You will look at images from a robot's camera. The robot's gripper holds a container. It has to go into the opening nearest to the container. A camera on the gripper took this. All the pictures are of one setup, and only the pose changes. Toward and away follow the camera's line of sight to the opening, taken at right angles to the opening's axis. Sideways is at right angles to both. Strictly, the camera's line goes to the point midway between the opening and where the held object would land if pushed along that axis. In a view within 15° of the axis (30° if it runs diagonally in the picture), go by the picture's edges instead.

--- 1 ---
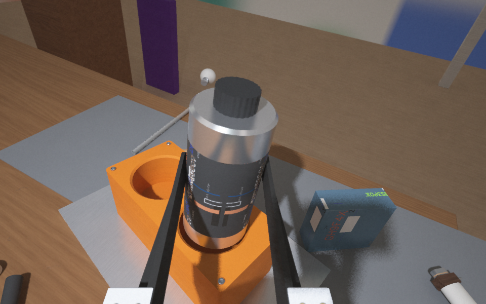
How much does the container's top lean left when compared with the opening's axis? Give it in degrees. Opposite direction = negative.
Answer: -3
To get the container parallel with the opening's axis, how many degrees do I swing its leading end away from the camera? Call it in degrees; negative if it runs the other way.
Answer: 0
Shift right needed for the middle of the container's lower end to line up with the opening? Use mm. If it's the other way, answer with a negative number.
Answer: -1
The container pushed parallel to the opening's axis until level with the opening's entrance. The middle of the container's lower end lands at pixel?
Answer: (215, 223)

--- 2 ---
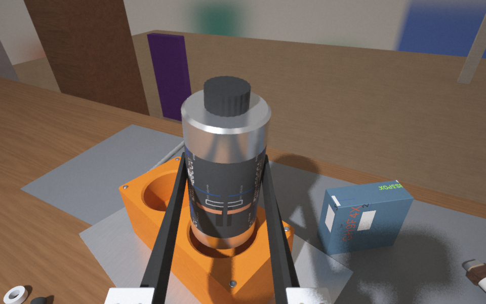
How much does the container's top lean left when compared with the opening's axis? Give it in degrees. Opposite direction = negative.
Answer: -4
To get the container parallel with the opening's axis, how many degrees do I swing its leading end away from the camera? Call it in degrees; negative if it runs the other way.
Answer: -5
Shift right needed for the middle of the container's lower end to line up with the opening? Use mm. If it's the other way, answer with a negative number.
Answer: 0
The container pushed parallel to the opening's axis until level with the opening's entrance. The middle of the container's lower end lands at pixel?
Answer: (223, 226)

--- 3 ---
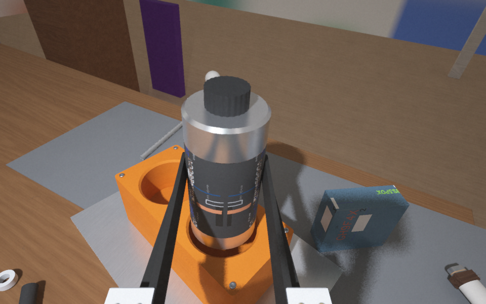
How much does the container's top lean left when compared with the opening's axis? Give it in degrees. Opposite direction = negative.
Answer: 0
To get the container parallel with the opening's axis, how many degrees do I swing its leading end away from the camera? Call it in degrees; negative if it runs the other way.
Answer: 0
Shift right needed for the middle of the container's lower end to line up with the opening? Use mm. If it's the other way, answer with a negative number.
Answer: 0
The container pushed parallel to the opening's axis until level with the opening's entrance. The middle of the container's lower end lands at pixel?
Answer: (223, 224)

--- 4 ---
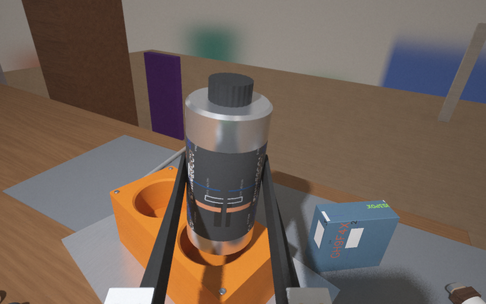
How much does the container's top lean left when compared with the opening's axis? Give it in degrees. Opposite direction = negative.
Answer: -2
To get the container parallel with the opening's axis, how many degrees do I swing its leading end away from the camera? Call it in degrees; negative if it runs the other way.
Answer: -2
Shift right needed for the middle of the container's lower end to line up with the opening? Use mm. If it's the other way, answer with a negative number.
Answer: -4
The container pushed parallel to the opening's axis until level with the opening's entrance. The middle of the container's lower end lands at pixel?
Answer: (219, 239)

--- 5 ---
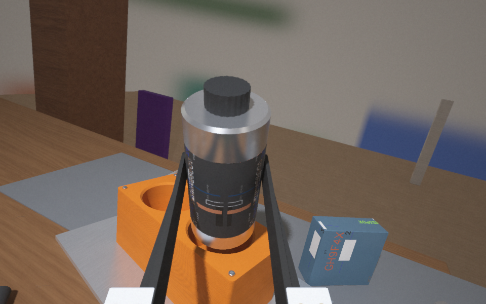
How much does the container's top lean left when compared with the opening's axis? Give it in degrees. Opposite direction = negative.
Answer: 5
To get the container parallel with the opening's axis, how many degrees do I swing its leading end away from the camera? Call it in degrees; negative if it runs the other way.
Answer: -21
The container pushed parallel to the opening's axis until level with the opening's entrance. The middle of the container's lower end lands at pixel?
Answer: (220, 236)

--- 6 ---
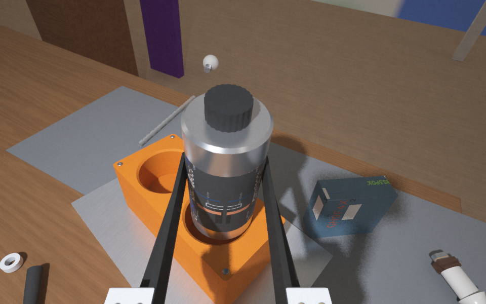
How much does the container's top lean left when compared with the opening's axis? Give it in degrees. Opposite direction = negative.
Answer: -1
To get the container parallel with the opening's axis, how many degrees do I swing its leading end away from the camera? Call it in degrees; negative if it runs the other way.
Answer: -6
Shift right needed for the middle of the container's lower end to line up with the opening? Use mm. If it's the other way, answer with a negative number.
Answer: -4
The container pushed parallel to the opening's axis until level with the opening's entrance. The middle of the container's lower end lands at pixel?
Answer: (222, 213)

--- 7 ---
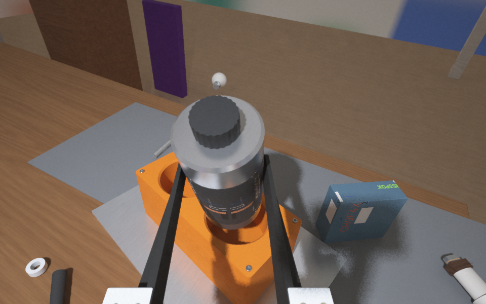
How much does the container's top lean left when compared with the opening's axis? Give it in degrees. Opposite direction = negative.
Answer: 5
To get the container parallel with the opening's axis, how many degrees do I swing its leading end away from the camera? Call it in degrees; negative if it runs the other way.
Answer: -21
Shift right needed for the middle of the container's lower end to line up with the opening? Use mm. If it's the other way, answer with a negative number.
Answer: 6
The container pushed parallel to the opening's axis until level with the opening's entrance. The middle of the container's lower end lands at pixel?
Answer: (231, 211)

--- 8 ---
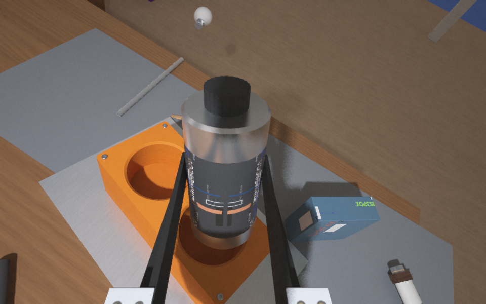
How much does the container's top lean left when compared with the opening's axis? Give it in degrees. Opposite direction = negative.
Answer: 18
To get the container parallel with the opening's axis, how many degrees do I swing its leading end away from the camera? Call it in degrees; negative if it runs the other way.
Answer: 10
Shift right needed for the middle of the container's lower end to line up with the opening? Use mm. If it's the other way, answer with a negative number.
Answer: -4
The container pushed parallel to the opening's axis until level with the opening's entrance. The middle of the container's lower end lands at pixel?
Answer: (221, 225)
